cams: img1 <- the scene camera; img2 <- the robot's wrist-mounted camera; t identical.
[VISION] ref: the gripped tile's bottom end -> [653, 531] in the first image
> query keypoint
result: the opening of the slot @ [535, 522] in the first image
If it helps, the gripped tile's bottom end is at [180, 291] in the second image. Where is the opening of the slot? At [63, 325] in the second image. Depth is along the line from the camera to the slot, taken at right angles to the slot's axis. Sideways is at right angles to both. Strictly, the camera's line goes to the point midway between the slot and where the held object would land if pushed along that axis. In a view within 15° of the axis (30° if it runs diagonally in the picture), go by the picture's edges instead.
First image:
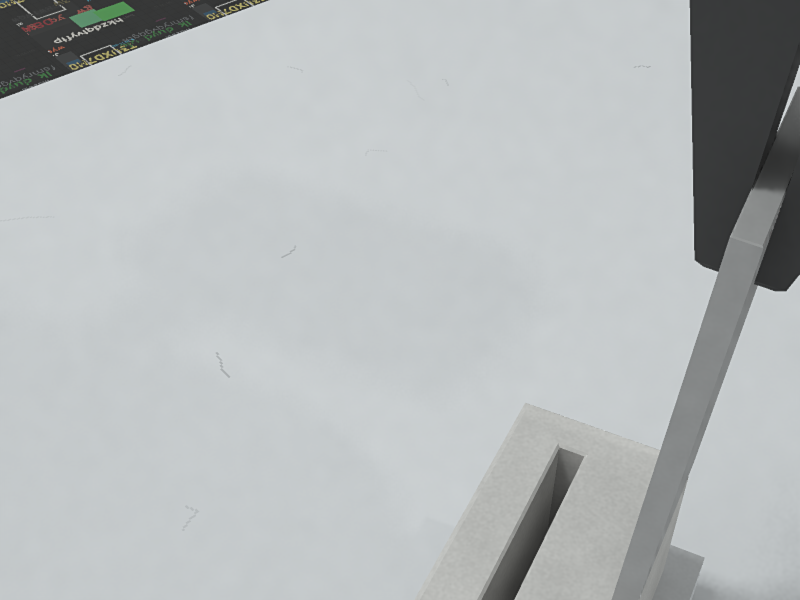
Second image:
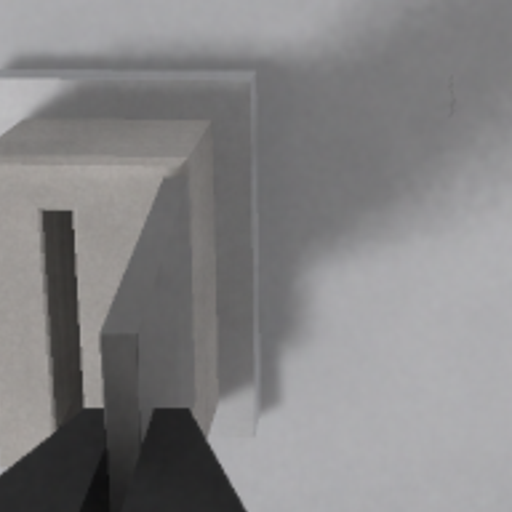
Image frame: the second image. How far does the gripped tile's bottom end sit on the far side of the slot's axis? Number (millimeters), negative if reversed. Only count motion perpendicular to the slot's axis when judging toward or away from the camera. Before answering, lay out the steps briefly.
The second image: tip at [180, 291], slot at [63, 325]
The first image: tip at [653, 531], slot at [535, 522]
Let g be the gap along the axis, d the offset away from the second image's camera, and s the offset to the right in the second image
s ≈ 13.1 mm
In the second image it looks -14.7 mm out along the axis: 0.35 g + 0.93 d - 0.07 s = -14.7
In the first image it looks 1.7 mm out along the axis: 0.61 g - 0.55 d - 0.57 s = 1.7
Solving: g = 1.2 mm, d = -15.3 mm
Answer: -15.3
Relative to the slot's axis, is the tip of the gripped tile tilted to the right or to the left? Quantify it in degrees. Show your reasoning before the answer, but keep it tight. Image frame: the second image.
Tip at [180, 291]
50 mm back along its center line: [150, 399]
If it were straight, that would be at [129, 397]
The difference has a component of 19.2 px to the right
At about 7.9 px/mm, that's 19.2 / 7.9 = 2.4 mm
Its back end leans asin(2.4 / 50) = 3° that way, so its tip points to the left
Answer: 3° left
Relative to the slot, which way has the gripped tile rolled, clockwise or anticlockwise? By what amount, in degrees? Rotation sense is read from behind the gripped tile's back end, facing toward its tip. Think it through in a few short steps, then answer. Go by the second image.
Across its tip, its midline runs from [167, 291] to [192, 291]
Matched to the slot, that would run from [167, 291] to [192, 291]
So it's rolled about 0°
Answer: 0°
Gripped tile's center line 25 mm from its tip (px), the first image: [685, 438]
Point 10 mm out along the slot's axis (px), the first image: [540, 486]
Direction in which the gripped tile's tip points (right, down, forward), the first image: [-0.05, 0.72, 0.69]
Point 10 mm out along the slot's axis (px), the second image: [50, 343]
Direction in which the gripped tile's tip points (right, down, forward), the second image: [0.00, -0.38, 0.93]
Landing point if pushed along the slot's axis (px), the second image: [181, 288]
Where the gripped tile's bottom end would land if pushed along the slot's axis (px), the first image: [652, 536]
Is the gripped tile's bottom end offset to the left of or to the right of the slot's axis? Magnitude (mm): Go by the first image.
20.0 mm right
